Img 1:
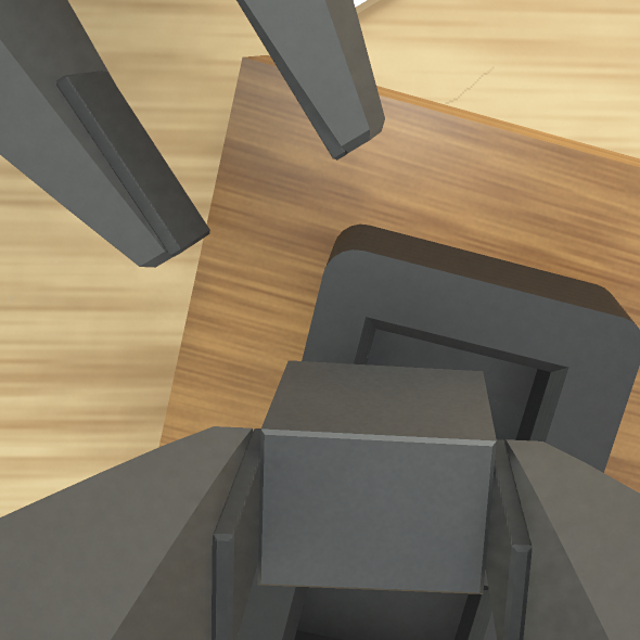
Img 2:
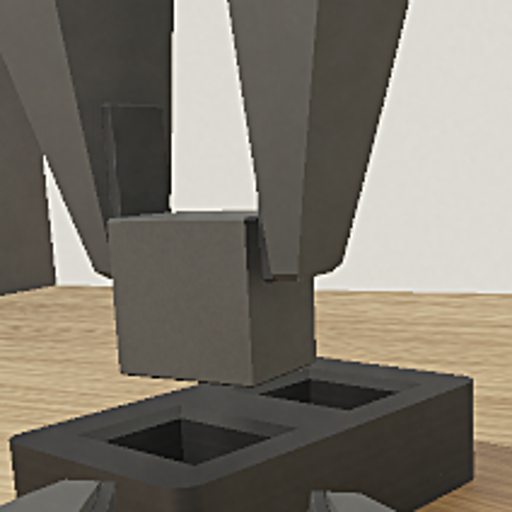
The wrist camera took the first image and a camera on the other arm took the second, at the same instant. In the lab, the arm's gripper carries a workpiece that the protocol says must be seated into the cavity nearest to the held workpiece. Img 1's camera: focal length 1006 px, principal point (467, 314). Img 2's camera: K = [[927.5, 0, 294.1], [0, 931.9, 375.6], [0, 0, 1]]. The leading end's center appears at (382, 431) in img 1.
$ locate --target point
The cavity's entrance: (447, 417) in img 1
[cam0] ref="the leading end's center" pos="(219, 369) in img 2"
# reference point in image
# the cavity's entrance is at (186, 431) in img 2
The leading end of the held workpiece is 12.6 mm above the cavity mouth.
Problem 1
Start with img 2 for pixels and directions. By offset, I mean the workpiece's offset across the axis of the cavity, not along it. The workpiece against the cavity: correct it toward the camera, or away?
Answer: away
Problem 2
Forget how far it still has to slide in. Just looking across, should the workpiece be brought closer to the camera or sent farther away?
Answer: farther away
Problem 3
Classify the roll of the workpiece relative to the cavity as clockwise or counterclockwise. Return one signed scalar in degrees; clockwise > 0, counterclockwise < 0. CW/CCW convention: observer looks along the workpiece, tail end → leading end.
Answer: -11
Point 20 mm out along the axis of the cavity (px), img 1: (452, 470)
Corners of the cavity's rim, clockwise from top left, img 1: (375, 332), (552, 376), (514, 497), (342, 457)
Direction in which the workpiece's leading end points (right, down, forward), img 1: [-0.05, -0.27, 0.96]
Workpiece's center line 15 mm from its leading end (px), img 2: (213, 280)
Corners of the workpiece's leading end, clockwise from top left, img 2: (123, 375), (191, 353), (312, 363), (252, 388)
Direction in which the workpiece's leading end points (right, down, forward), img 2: [0.04, 0.97, 0.22]
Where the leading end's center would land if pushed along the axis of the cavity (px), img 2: (224, 440)
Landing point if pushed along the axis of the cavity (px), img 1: (384, 400)
